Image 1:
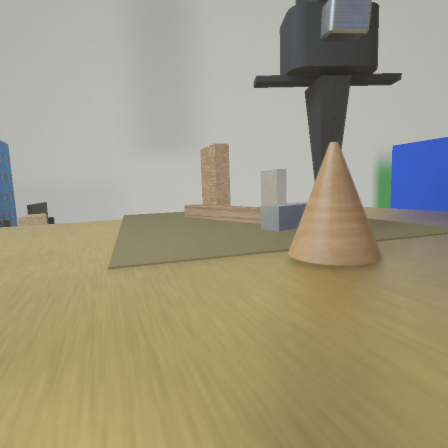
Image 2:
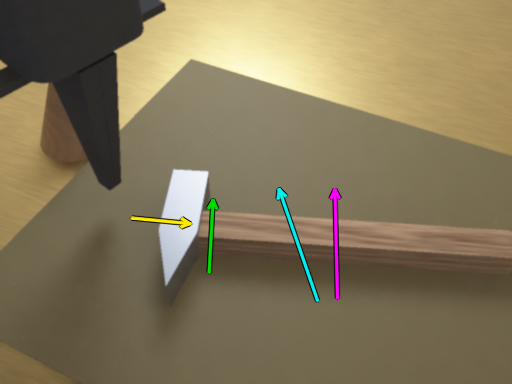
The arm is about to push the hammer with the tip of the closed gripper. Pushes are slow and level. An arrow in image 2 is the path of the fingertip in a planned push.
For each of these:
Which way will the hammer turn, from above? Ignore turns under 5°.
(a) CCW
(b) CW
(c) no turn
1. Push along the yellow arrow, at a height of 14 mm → c
